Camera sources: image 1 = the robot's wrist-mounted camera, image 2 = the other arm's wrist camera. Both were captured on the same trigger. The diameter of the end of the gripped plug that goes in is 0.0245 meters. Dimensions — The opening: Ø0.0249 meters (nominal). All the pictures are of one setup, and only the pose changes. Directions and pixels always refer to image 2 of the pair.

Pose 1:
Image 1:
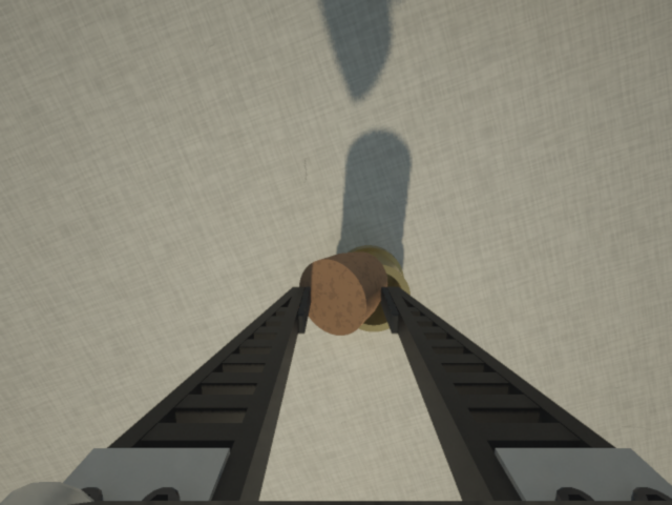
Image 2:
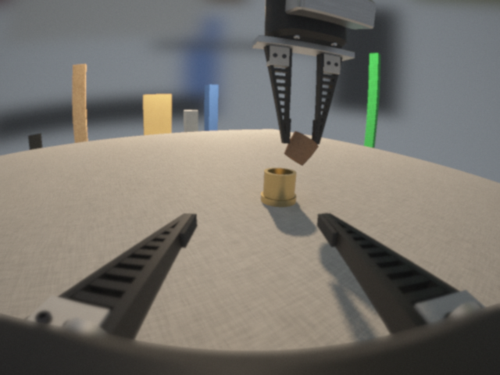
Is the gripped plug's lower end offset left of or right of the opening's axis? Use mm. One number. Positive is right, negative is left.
11.2
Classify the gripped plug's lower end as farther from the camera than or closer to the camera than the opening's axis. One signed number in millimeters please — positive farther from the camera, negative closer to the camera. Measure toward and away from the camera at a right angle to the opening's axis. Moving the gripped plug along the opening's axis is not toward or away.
-10.7
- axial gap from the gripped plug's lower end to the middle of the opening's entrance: 14.3 mm

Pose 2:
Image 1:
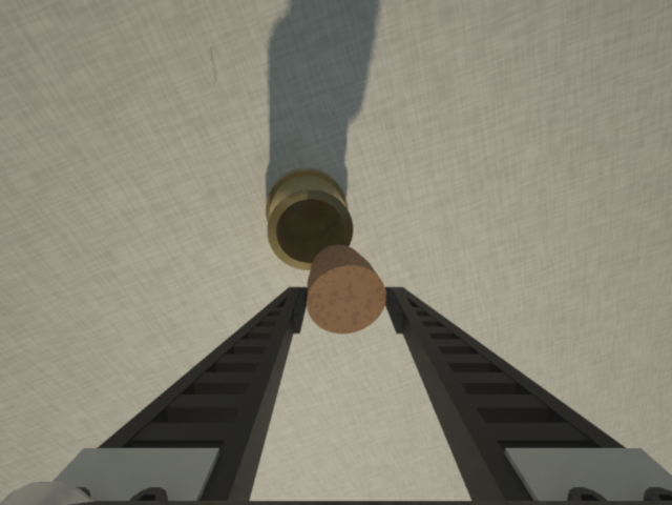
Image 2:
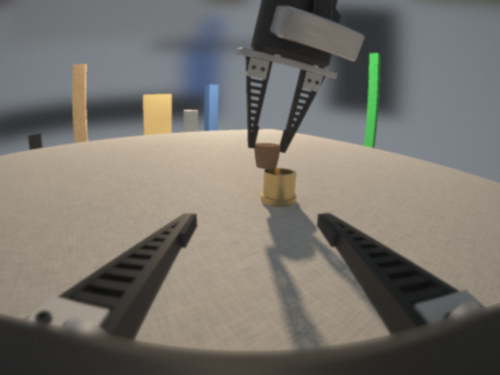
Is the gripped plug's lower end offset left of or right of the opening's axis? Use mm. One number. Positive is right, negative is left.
-13.9
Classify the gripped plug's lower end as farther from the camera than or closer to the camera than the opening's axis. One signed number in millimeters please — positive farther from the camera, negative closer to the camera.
11.3
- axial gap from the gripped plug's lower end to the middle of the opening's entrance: 1.1 mm

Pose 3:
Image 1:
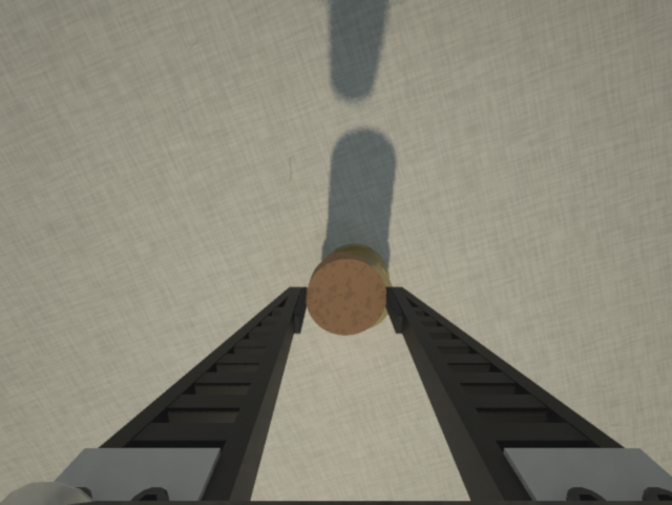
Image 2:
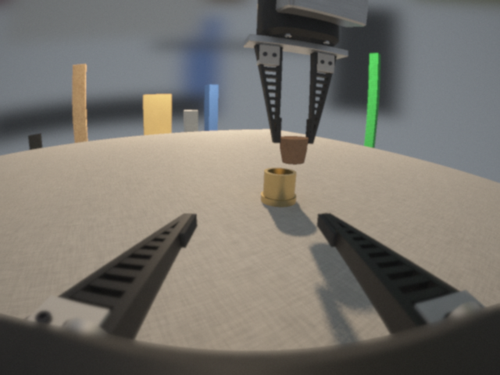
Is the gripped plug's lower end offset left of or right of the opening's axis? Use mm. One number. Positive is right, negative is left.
11.3
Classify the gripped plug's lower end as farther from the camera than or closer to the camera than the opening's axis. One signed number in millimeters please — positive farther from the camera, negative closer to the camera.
-9.3
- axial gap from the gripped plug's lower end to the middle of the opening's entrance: 11.8 mm

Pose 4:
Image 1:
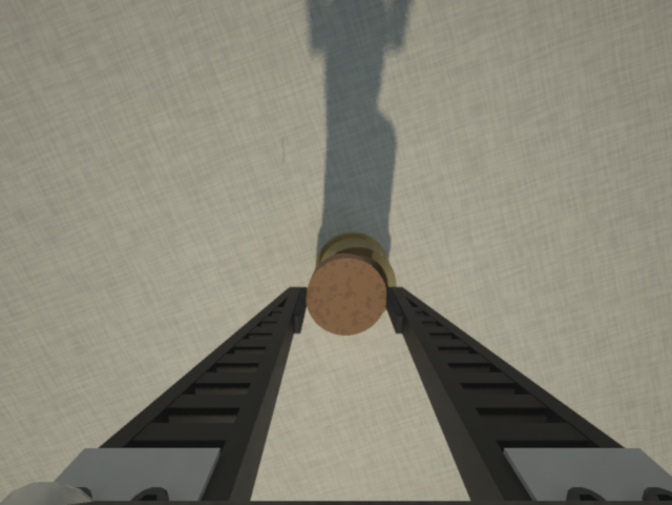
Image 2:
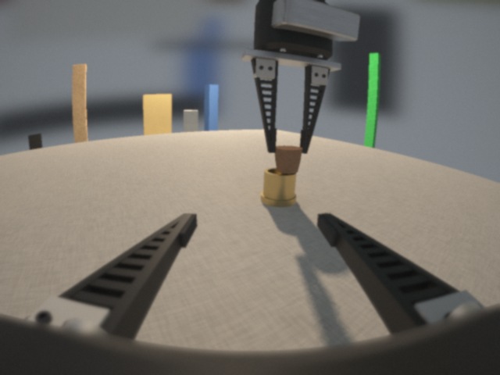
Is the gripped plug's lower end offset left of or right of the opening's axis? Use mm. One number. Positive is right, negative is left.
6.6
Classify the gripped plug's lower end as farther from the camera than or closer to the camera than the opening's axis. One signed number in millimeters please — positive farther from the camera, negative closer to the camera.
-1.1
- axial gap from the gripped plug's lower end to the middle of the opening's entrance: 1.3 mm

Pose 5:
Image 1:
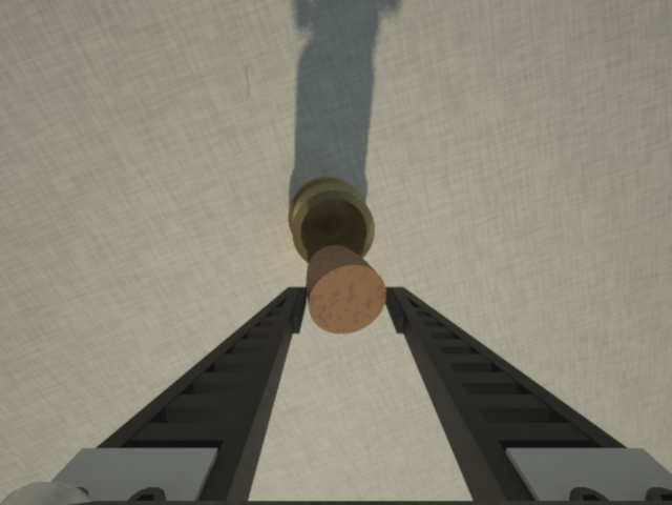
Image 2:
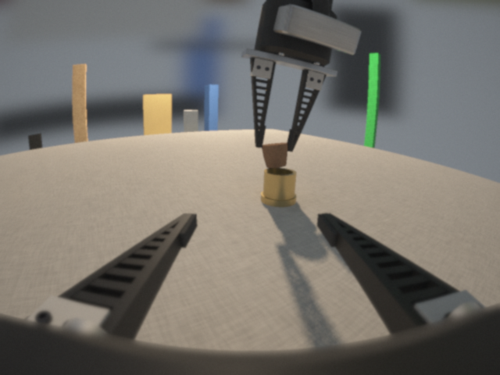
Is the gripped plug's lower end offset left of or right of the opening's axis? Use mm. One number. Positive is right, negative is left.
-4.2
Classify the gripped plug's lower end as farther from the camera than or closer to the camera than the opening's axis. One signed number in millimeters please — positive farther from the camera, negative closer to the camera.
13.6
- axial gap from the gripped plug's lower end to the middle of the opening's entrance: 1.8 mm
